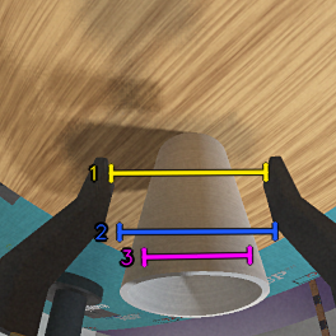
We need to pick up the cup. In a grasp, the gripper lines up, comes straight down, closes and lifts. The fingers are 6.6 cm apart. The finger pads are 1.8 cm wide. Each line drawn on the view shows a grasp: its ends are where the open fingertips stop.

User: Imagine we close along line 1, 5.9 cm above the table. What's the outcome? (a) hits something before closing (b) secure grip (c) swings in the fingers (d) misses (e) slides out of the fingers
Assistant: d
